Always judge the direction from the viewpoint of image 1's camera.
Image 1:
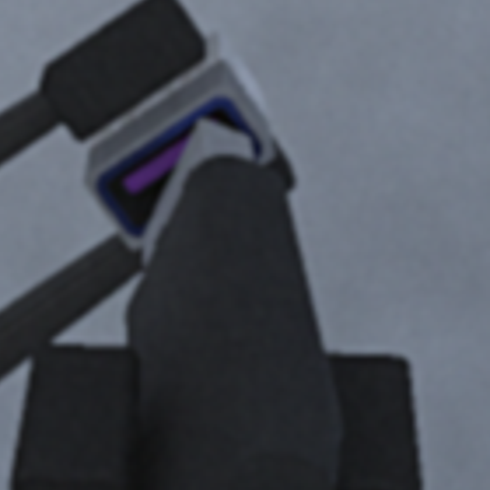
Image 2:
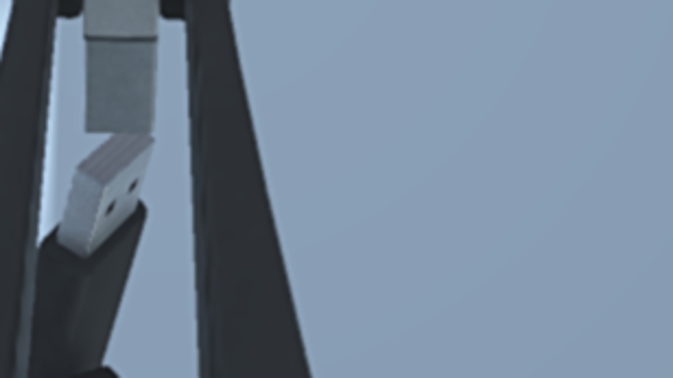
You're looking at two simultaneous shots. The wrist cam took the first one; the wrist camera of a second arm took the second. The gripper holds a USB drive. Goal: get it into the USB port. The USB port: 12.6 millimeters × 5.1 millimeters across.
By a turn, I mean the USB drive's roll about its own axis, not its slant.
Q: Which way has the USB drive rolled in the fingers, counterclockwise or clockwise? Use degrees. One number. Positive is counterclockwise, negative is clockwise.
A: -23

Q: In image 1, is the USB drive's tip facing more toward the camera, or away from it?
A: away
